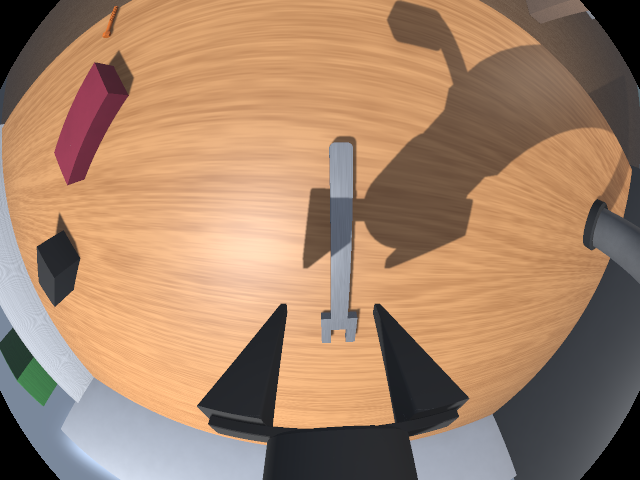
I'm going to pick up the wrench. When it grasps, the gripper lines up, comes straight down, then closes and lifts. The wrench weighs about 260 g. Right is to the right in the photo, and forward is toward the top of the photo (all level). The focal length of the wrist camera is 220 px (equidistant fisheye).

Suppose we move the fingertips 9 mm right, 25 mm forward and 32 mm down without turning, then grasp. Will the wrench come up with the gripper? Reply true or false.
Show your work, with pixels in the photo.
Open fingertips: [300, 258] and [380, 258]
Their height above the table: 6 mm
Way in: clear.
The fingers overlap it by 4 mm from their tips.
Width at the pads: 15 mm
Once gripped, the pads press on it head-on.
Weight: about 260 g
Center of mass: [340, 272], 14 mm horizontally from the middle of where it's gripped
The pads can hold that.
Answer: true

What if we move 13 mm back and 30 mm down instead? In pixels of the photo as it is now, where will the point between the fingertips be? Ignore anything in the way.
[329, 297]

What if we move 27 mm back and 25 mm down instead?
[328, 311]
